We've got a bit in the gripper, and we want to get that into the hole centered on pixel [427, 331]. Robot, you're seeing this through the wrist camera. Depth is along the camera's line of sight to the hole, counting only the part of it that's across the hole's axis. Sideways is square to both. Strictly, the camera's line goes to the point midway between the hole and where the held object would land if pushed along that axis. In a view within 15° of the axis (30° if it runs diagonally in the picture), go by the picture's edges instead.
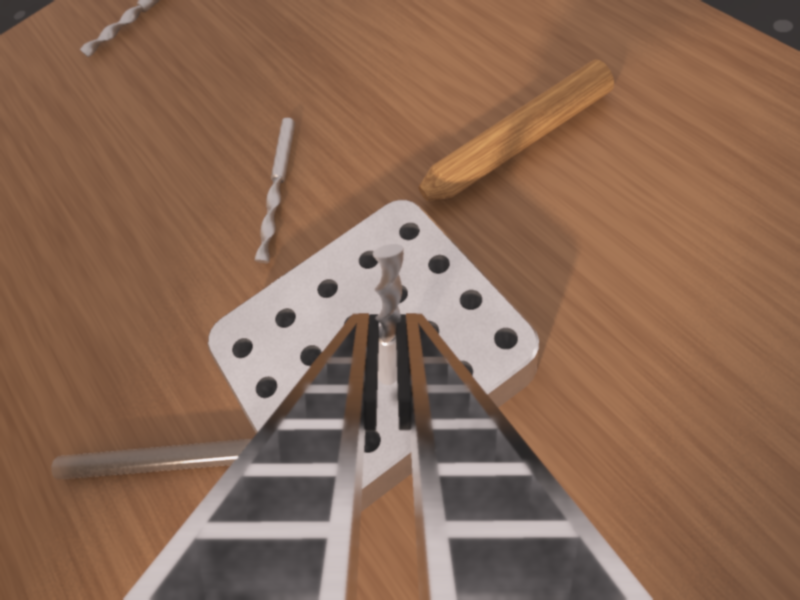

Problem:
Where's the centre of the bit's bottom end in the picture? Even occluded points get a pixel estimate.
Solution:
(388, 376)
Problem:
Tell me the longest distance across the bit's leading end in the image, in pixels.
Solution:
16
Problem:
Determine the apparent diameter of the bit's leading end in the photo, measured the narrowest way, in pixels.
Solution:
15
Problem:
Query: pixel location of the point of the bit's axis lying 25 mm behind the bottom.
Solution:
(388, 346)
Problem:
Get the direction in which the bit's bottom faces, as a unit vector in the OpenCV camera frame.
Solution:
[-0.01, 0.44, 0.90]
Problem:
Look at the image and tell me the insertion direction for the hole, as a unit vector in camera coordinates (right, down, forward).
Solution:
[0.18, 0.44, 0.88]
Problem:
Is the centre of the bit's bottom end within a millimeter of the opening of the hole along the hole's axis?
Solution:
No
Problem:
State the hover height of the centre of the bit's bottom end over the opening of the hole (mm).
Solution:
9.7
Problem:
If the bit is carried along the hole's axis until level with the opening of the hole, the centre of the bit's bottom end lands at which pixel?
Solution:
(393, 386)
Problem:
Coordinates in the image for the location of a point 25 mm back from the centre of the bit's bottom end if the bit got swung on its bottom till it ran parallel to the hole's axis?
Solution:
(370, 345)
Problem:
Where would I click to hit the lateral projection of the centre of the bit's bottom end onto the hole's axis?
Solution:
(423, 319)
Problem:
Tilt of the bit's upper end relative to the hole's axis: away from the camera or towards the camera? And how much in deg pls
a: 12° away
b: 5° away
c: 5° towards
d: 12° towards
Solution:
c
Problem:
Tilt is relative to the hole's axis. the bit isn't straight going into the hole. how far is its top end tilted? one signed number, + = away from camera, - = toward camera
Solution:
-5°
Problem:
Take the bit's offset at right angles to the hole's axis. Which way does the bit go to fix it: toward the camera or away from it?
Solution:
Away from the camera, 12.8 mm.
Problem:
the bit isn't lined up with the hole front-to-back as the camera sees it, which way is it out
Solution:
forward, toward the camera
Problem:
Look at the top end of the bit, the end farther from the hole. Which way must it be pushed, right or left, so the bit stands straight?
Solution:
Left
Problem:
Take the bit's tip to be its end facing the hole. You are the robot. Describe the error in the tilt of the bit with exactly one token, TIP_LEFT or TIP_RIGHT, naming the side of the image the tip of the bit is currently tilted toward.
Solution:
TIP_LEFT
